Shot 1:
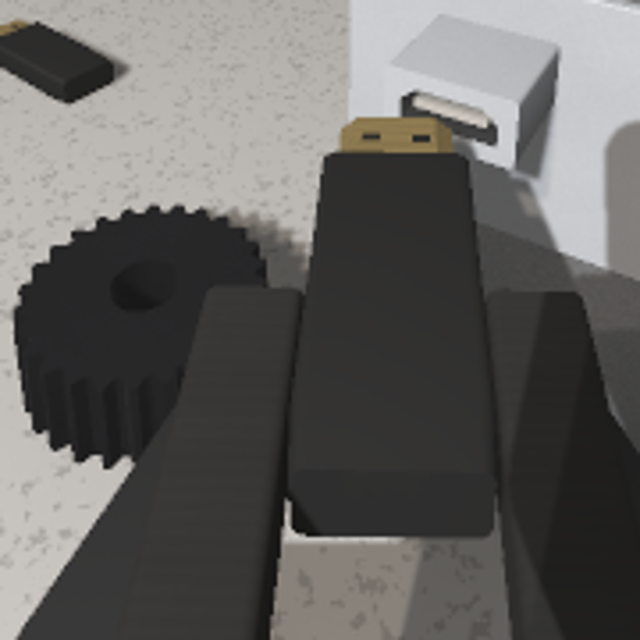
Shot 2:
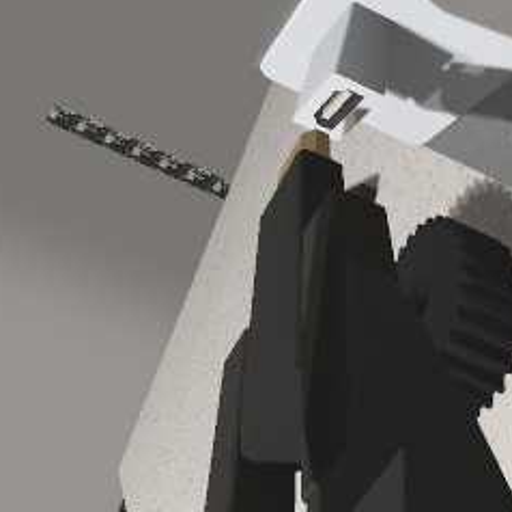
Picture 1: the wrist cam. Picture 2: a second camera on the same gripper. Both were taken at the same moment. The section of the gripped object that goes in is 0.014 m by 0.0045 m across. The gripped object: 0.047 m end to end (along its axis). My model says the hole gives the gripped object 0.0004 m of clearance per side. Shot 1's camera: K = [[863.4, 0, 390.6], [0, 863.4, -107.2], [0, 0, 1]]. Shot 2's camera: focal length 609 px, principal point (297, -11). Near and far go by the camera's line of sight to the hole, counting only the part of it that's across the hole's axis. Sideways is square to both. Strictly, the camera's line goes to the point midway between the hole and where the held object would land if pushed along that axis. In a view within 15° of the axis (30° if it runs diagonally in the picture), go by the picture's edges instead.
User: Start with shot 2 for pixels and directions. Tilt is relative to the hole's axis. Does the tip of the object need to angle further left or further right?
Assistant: Further right
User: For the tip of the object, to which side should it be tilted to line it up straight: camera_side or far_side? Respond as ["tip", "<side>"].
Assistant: ["tip", "camera_side"]
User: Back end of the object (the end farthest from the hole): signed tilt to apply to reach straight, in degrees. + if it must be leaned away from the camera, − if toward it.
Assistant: 25°
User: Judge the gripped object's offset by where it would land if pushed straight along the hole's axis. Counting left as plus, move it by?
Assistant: -3.9 mm
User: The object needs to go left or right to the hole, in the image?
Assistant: Right
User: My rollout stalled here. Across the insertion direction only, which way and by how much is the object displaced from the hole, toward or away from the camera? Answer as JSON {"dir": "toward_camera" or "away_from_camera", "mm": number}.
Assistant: {"dir": "away_from_camera", "mm": 1.3}
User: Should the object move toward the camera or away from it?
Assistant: toward
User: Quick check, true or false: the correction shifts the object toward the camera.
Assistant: True
